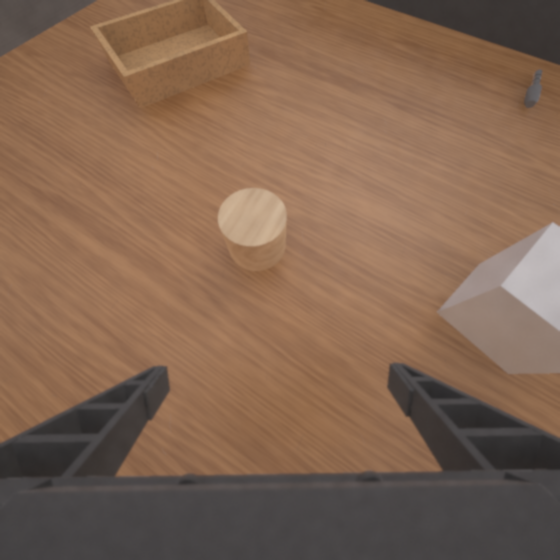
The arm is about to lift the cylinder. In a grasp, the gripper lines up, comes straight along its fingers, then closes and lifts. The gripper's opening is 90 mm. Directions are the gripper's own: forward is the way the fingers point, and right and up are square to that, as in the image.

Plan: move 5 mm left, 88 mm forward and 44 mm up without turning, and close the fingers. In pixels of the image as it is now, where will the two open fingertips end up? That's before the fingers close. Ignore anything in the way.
[206, 246] and [334, 245]

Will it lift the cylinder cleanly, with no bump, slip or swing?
Yes.
